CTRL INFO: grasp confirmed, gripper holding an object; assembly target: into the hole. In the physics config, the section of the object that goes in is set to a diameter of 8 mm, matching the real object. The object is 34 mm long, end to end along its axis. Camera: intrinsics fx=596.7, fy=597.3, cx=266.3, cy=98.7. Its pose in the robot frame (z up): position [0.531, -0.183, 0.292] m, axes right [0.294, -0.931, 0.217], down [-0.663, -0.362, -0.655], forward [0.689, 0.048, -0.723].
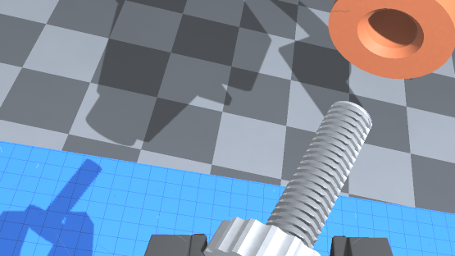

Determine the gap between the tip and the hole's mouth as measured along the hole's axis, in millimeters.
15
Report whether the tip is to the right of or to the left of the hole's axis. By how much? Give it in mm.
2 mm left
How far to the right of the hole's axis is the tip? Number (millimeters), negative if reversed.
-2
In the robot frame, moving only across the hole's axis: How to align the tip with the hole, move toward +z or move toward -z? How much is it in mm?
7 mm +z
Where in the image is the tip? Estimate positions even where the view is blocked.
(351, 116)
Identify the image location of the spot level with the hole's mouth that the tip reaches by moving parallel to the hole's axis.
(369, 55)
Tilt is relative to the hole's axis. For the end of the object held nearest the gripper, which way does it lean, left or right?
left
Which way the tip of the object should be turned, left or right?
It should be turned to the left.
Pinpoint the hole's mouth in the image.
(390, 34)
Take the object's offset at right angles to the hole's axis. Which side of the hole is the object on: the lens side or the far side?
the far side
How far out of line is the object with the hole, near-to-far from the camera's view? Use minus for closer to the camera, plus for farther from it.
+6 mm
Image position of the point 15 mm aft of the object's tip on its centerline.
(315, 184)
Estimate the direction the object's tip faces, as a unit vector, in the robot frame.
[0.98, -0.14, 0.13]
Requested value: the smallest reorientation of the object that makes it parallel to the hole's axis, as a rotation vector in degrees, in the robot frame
[-1, 1, 8]
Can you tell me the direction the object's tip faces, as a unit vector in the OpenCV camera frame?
[0.45, -0.69, 0.57]
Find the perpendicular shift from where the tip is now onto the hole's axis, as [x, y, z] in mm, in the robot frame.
[-0.8, -1.5, 6.7]
